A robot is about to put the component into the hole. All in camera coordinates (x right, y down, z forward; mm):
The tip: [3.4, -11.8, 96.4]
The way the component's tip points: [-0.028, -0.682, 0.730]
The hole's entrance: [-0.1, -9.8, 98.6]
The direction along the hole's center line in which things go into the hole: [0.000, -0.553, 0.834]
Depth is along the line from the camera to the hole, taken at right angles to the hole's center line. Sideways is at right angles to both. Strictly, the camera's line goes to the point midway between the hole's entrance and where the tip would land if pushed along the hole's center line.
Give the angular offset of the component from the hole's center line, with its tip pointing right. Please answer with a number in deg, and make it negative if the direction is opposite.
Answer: -1.3
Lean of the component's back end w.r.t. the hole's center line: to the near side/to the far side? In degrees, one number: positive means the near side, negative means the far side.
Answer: -9.6
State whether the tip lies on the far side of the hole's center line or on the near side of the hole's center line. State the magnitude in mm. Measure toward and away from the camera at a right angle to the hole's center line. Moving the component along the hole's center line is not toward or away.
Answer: near side, 3 mm
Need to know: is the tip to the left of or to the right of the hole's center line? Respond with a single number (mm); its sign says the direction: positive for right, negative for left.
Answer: +4
